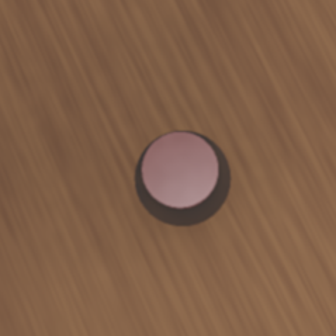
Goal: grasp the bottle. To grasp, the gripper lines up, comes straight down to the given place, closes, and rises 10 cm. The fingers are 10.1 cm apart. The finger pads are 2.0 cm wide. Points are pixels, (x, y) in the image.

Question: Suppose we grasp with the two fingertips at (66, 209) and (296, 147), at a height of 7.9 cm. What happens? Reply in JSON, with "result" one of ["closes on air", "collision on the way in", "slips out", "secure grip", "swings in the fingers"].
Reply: {"result": "secure grip"}
